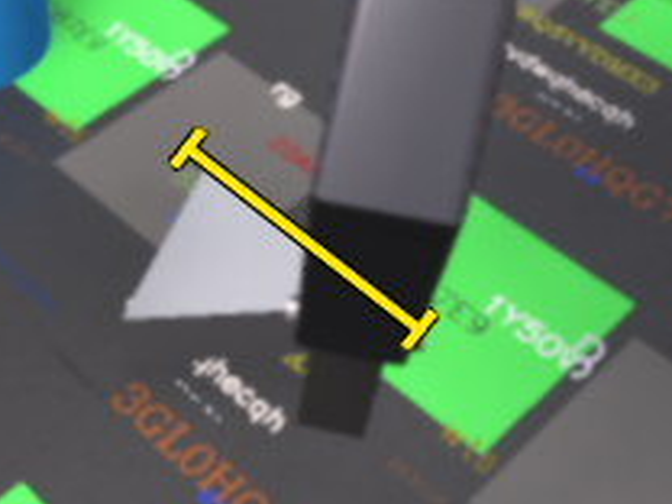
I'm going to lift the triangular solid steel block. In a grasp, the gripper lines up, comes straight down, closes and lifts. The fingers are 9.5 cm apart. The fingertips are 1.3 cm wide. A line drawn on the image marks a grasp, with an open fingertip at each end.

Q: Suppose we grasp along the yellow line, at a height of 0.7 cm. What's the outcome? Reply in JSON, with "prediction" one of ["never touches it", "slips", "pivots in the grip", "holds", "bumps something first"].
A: {"prediction": "never touches it"}
